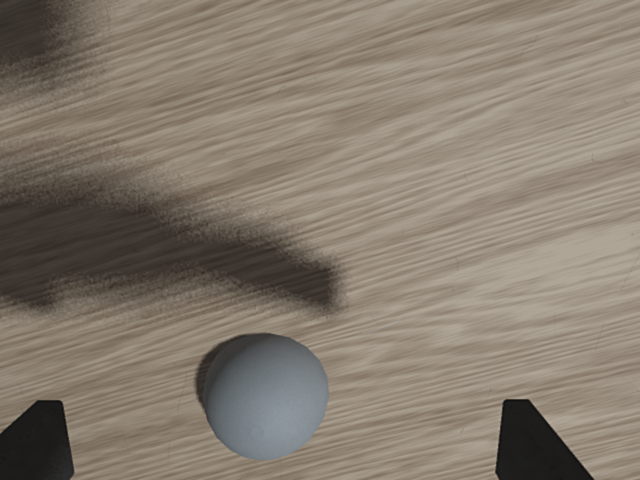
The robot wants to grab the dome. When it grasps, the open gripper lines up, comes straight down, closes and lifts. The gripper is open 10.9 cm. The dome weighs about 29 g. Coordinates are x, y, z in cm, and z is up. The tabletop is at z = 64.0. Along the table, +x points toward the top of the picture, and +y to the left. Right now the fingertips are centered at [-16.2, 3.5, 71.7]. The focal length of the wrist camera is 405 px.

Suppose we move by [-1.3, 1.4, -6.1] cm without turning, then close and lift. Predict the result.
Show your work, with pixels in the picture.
Open fingertips: [131, 360] and [398, 359]
Their height above the table: 1.6 cm
Way in: clear.
The fingers overlap it by 0.8 cm from their tips.
They meet a corner or a slope.
That's too steep for friction to hold.
Answer: It slips out of the fingers as they lift.
